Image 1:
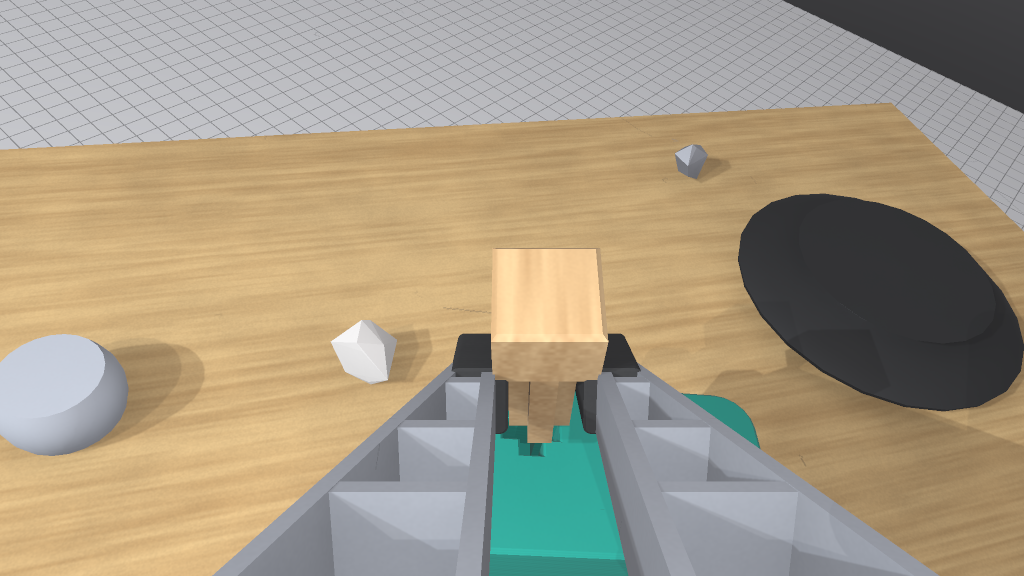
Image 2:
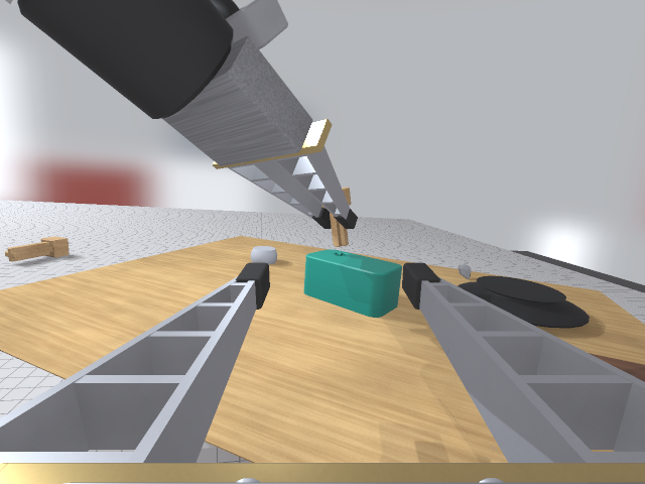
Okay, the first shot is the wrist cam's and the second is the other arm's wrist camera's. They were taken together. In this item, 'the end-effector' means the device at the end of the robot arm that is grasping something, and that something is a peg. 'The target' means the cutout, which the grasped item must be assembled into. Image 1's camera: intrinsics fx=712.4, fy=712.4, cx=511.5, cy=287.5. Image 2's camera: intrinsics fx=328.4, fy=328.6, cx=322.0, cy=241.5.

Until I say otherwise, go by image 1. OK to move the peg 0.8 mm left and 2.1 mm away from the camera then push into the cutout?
Not yet. Swing the peg's tail end 5° right and 10° away from the camera, pivoting on its tip. Then make that move, and guide it straight in.
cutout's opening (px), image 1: [531, 428]
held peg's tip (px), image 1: [538, 416]
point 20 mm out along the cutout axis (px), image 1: [544, 385]
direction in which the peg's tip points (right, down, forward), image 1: [0.00, 0.56, 0.83]
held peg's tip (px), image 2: [340, 245]
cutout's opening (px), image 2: [341, 254]
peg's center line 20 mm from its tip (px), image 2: [338, 225]
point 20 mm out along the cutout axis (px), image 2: [342, 234]
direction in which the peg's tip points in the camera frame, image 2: [0.12, 0.97, 0.21]
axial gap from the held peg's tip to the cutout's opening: 9.7 mm
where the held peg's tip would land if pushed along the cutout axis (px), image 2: [340, 254]
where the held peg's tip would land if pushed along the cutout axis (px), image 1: [532, 435]

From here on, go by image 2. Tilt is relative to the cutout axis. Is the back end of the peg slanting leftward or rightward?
It slants leftward.

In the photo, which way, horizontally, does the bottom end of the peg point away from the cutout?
Right
